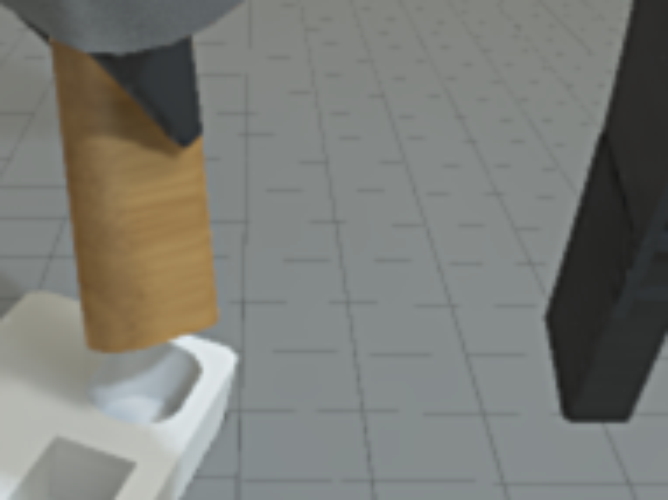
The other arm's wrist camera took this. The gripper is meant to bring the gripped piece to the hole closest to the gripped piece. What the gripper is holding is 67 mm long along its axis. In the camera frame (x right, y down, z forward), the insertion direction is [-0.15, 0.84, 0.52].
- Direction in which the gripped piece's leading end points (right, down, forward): [0.10, 0.95, 0.30]

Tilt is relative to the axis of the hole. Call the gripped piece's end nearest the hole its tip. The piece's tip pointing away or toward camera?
toward

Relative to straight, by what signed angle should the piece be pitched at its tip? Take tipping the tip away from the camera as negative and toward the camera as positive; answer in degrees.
-13°
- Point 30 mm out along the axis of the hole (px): [166, 258]
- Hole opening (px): [145, 379]
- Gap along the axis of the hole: 14 mm

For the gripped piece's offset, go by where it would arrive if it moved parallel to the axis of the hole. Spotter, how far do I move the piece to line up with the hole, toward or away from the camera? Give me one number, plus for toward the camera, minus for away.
-3 mm

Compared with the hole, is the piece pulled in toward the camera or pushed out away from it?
Pulled in

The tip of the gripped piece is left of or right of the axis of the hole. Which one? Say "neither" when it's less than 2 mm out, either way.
neither

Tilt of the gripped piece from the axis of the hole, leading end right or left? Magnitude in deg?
Right, 15 degrees

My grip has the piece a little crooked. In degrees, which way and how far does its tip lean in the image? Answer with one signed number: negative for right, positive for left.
-15°

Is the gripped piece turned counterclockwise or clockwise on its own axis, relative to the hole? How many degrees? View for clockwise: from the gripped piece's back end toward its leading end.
Clockwise, 33 degrees
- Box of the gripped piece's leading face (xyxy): [85, 311, 218, 352]
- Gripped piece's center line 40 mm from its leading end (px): [133, 143]
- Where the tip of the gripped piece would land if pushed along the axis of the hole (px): [143, 386]
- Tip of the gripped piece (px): [153, 331]
